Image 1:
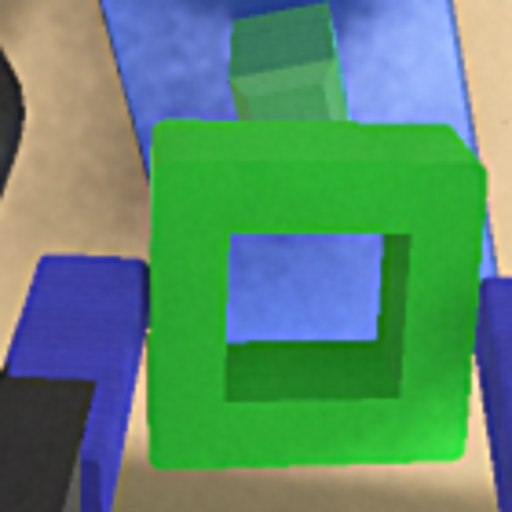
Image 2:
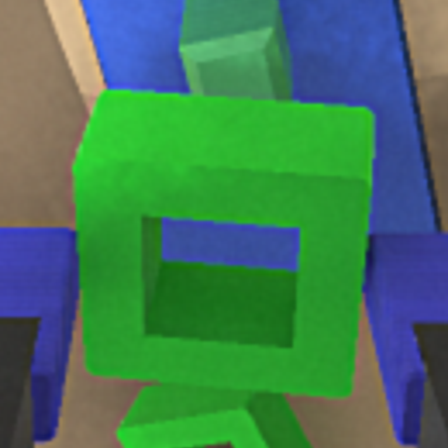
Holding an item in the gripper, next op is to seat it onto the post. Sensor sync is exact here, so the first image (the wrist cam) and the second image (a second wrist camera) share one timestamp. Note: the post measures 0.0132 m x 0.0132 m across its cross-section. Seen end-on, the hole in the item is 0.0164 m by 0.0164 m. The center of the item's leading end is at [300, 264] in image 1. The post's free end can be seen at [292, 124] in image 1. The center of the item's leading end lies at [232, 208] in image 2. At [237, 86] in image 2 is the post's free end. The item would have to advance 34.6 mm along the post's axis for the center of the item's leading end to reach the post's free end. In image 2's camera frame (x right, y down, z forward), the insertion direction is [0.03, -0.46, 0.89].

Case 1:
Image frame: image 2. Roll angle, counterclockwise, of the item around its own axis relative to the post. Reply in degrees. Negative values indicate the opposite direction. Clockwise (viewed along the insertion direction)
-15
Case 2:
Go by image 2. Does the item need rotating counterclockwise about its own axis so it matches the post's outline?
yes
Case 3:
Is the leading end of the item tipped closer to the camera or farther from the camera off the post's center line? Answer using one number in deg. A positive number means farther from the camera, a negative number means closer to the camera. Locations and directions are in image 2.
-8
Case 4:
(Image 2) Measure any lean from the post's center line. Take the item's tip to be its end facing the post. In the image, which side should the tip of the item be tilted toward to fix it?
Left
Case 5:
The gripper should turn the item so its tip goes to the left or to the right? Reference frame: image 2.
So the tip goes to the left.
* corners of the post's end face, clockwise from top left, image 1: [247, 97], [322, 82], [337, 150], [263, 165]
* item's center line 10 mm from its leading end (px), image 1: [312, 303]
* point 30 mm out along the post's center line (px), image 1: [297, 241]
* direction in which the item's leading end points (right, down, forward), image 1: [-0.16, -0.26, 0.95]
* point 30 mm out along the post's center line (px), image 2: [234, 190]
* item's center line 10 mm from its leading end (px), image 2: [222, 263]
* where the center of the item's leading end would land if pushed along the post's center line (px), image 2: [235, 85]
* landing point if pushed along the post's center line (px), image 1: [294, 125]
